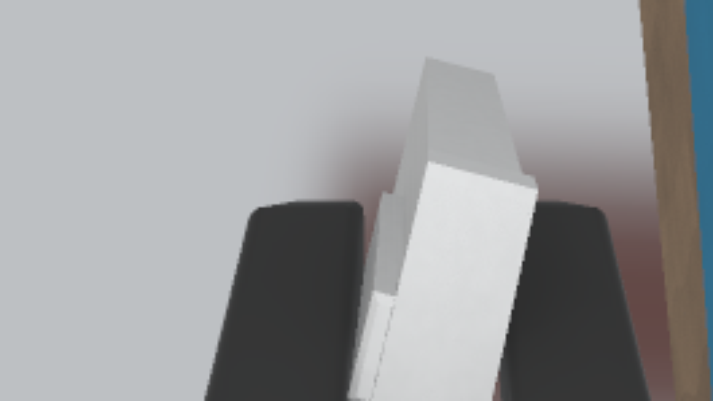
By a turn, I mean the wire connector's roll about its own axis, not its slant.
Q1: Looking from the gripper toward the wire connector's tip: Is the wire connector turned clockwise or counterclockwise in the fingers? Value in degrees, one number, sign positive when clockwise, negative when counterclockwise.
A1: 14.0
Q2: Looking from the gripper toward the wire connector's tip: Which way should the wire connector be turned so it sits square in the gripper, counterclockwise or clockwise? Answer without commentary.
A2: Counterclockwise
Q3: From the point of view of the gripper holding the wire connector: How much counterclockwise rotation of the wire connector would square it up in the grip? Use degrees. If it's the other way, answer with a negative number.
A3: 14.0
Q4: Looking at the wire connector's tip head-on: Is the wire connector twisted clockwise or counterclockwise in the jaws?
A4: Counterclockwise
